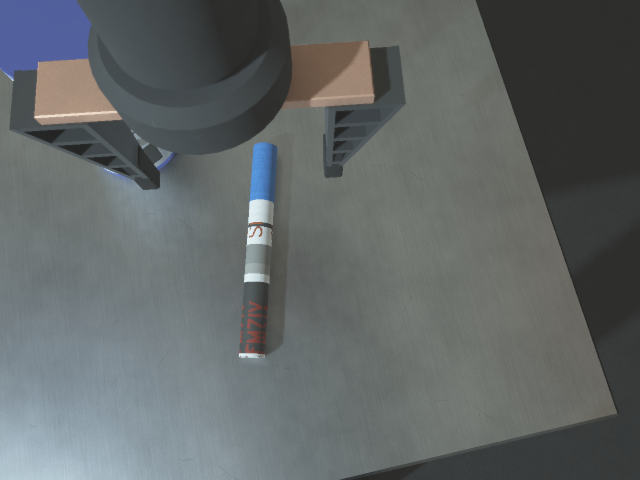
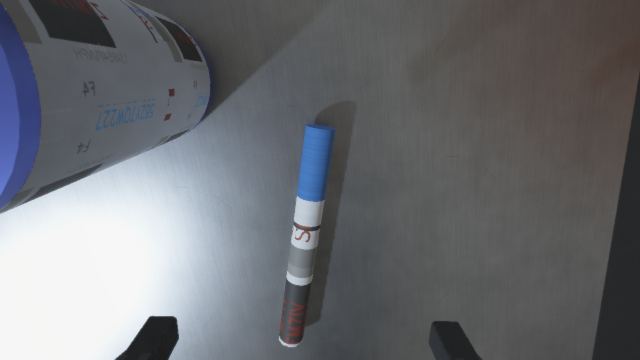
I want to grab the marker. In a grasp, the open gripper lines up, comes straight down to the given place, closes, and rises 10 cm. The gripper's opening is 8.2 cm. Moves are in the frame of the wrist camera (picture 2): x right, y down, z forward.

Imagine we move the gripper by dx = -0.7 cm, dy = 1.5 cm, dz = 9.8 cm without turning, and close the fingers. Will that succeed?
Yes

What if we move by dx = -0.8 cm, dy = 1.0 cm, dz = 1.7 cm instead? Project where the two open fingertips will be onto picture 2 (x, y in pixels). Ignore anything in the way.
[177, 334] and [393, 338]

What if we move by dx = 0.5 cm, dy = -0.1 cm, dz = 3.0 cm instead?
[223, 293] and [418, 297]
